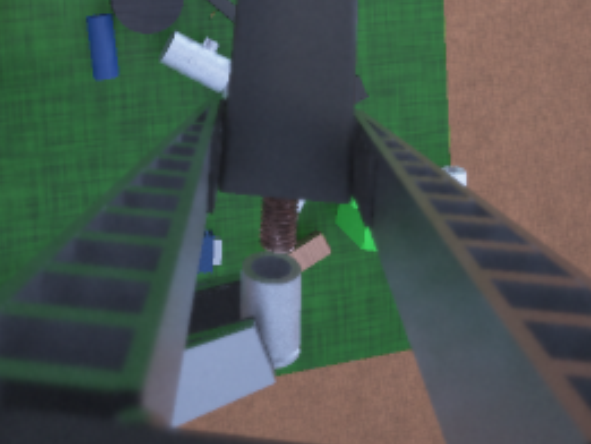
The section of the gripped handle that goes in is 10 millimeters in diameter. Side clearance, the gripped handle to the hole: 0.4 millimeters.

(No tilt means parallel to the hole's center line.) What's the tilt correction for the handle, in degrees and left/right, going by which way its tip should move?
3° right
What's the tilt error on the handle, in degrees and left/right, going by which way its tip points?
3° left
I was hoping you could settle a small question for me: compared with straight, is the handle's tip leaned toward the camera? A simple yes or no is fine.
Yes
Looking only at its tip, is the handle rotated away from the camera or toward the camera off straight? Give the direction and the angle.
Toward the camera, 3°
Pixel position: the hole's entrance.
(271,267)
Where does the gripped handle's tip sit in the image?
(277,244)
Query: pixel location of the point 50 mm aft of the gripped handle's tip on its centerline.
(289,58)
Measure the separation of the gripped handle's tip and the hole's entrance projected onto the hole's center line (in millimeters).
6.4 mm
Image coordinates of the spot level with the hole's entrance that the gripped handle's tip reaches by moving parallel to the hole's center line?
(277,267)
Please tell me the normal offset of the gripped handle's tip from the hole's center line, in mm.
1.6 mm
